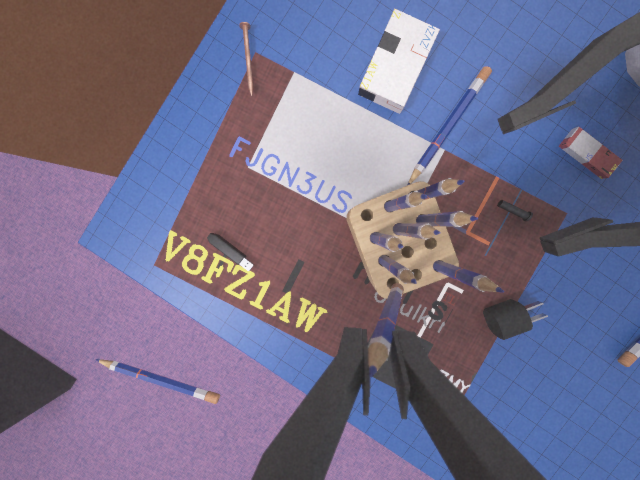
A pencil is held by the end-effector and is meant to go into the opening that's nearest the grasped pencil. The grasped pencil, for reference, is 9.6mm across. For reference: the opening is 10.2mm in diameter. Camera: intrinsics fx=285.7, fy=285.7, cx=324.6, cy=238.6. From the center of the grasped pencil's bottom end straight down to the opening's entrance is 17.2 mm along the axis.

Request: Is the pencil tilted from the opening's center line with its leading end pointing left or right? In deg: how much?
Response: 17° right

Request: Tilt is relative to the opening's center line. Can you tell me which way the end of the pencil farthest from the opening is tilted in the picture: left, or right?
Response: Left

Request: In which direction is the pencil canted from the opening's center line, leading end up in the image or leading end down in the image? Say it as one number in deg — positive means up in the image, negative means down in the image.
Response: 0

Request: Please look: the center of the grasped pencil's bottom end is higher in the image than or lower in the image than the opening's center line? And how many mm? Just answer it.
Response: 0.7 mm lower

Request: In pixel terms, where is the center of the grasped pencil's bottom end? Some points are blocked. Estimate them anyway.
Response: (397, 288)

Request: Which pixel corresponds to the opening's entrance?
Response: (392, 283)

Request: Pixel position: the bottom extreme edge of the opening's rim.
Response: (392, 289)

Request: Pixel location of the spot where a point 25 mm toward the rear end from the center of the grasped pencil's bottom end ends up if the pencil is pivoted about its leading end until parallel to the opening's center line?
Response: (405, 297)

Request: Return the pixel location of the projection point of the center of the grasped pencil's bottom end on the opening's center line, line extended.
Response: (397, 288)

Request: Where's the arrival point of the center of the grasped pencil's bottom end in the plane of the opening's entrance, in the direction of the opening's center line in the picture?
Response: (392, 284)
